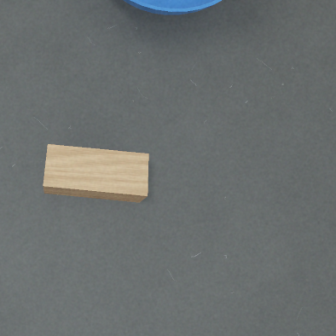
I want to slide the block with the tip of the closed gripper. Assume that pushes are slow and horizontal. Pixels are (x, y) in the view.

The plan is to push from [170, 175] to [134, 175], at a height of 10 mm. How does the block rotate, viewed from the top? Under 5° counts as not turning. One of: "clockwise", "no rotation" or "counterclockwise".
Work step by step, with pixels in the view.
In the view, it goes mostly left.
The center of mass is at [94, 174].
The push's line passes through the center of mass.
Pushing left, through the center of mass, slides it with almost no turn.
Answer: no rotation
